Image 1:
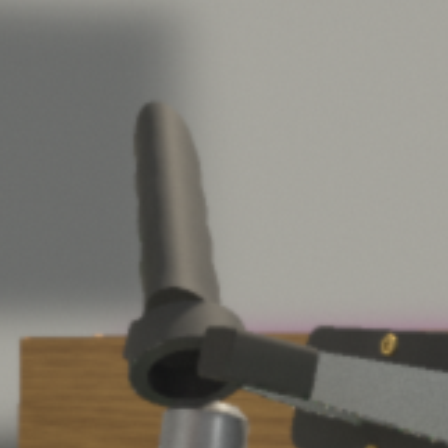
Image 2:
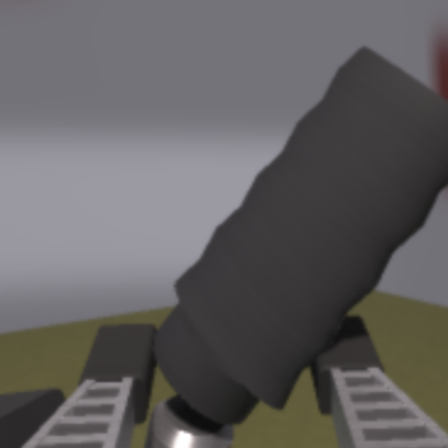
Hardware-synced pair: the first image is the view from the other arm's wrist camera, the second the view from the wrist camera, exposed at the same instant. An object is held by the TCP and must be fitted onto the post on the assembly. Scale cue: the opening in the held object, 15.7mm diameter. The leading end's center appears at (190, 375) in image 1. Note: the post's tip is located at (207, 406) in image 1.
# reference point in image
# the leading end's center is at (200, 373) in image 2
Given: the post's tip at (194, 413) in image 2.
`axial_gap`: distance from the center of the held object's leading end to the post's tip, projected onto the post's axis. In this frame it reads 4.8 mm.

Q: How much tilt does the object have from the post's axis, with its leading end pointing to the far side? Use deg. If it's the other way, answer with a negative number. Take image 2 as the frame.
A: -3
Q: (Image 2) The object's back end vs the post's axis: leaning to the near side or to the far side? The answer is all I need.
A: far side
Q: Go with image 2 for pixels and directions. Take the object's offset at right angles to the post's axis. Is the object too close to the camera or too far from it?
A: Too far
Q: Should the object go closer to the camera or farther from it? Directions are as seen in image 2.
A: Closer
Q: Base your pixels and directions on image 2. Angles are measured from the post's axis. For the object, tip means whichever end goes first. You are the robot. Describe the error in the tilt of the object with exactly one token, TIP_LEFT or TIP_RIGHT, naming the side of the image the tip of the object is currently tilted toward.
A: TIP_LEFT
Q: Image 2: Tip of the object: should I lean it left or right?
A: Right.
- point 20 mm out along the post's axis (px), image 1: (218, 300)
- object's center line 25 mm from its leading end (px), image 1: (179, 273)
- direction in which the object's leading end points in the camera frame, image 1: [0.09, 0.66, -0.74]
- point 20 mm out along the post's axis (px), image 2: (217, 307)
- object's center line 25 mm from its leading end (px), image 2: (281, 267)
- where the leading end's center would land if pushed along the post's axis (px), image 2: (194, 398)
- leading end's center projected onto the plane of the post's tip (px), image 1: (187, 402)
